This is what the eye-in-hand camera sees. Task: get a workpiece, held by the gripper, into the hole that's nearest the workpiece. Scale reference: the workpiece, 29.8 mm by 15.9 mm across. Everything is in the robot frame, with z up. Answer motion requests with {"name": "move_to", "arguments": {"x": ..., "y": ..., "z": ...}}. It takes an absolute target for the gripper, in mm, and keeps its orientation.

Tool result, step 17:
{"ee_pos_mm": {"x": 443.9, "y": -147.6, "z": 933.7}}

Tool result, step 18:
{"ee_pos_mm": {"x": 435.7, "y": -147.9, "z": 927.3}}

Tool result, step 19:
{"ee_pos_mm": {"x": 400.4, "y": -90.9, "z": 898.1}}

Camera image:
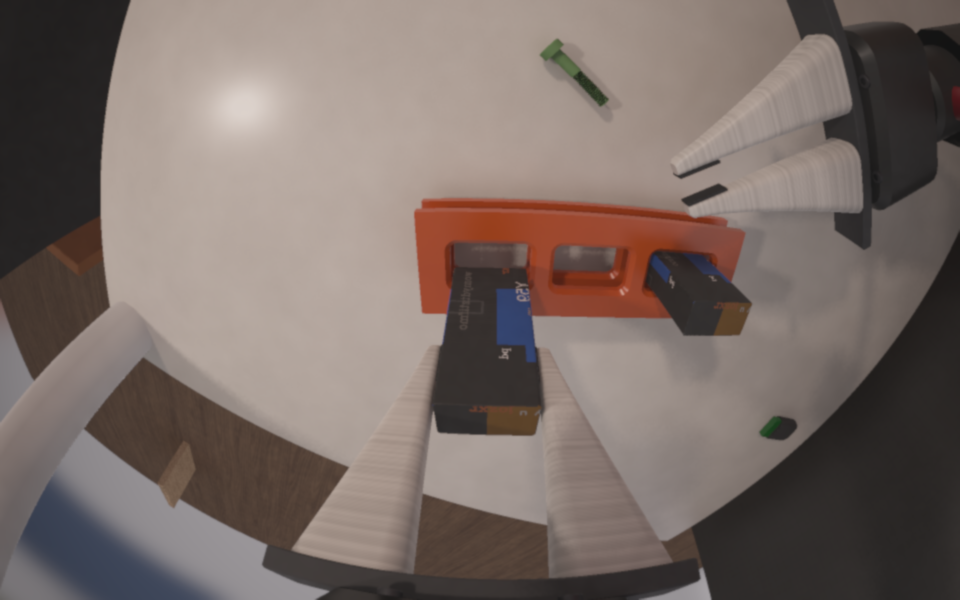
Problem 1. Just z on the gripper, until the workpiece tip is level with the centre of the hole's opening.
{"name": "move_to", "arguments": {"x": 400.4, "y": -90.9, "z": 893.3}}

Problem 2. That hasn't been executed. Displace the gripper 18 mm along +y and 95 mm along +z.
{"name": "move_to", "arguments": {"x": 400.4, "y": -72.9, "z": 993.1}}
